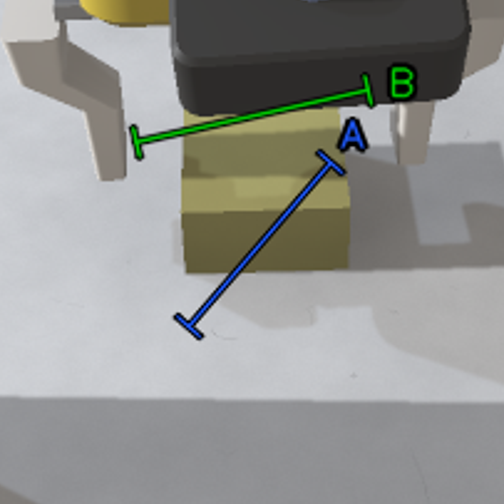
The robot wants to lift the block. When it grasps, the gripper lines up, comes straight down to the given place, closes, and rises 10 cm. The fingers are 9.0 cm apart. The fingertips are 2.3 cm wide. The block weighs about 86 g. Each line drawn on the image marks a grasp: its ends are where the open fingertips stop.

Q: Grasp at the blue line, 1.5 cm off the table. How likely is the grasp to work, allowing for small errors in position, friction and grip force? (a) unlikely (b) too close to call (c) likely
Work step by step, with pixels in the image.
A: Open fingertips: (188, 326) and (330, 162)
Way in: a finger hits the block at (317, 111).
Answer: a
